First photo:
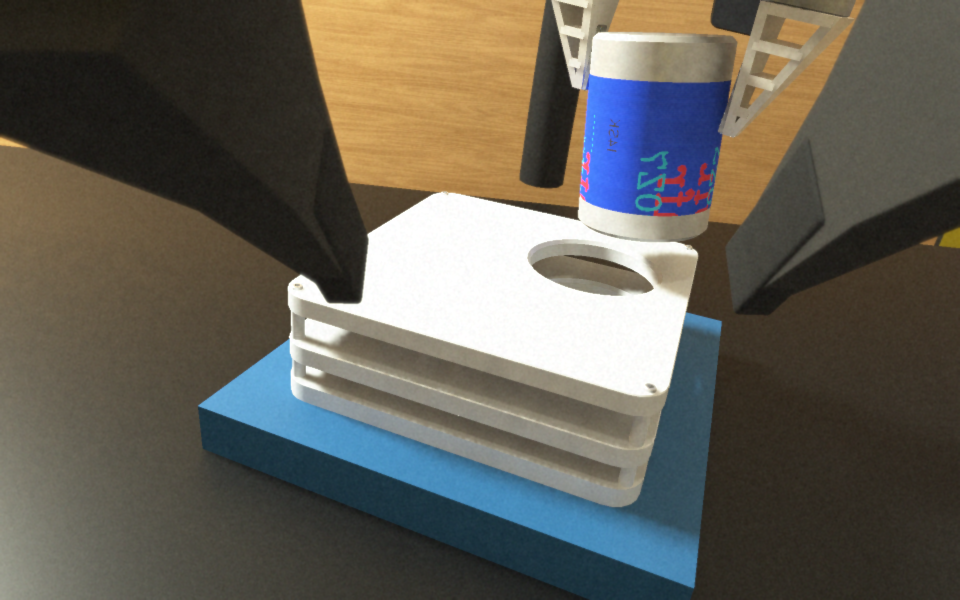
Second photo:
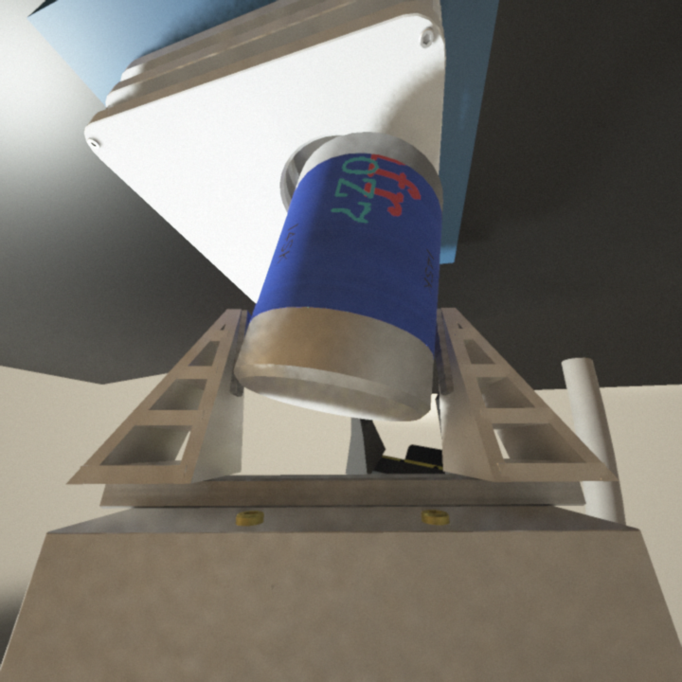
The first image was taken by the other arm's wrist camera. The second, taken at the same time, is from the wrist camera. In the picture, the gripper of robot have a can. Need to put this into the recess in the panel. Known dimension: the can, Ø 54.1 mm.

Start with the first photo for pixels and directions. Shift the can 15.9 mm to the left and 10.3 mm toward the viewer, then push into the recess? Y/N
No. Tilt the can's rear end 5 degrees to the right, pivoting on its leading end. Then make that move, and guide it straight in.
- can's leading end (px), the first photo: (641, 223)
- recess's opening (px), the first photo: (594, 264)
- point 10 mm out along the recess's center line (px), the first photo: (598, 243)
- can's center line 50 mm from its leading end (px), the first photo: (655, 104)
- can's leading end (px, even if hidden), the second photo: (368, 205)
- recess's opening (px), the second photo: (343, 201)
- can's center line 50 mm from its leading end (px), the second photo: (345, 320)
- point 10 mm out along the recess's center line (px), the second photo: (341, 218)
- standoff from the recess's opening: 18.8 mm
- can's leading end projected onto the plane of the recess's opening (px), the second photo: (370, 171)
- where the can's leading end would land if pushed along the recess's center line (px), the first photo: (632, 263)
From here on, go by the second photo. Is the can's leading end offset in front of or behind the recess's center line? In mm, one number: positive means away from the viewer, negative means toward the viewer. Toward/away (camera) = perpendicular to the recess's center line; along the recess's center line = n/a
-15.7
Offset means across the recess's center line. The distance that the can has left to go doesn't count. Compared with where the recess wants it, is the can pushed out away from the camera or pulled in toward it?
Pulled in
